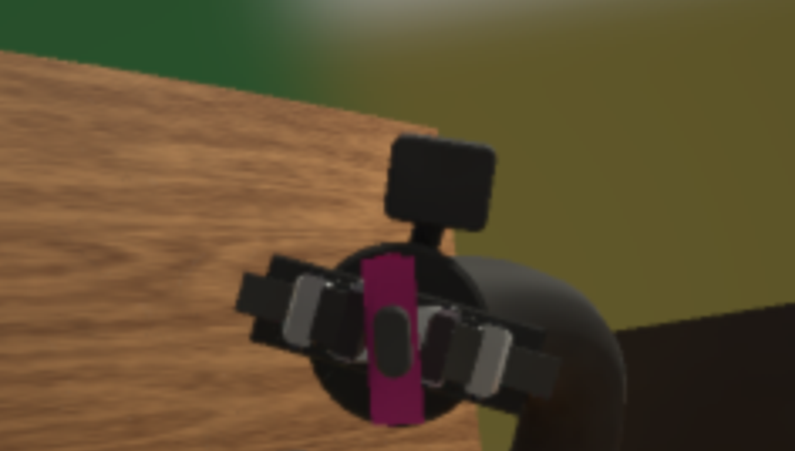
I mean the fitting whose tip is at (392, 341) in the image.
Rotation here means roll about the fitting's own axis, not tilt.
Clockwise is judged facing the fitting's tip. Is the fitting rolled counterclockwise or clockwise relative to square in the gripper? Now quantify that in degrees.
counterclockwise, 19°
